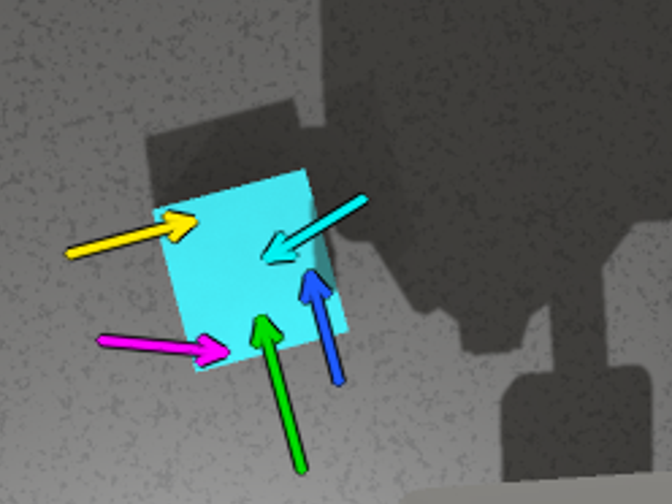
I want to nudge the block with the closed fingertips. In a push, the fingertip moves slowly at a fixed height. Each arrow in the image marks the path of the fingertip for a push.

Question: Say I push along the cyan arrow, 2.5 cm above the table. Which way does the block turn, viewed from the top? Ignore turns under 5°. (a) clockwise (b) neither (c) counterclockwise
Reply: b

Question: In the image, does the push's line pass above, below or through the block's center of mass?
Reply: Through it

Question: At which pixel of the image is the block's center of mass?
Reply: (248, 268)

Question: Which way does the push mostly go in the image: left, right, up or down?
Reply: left

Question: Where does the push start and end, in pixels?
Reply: From (362, 199) to (268, 257)
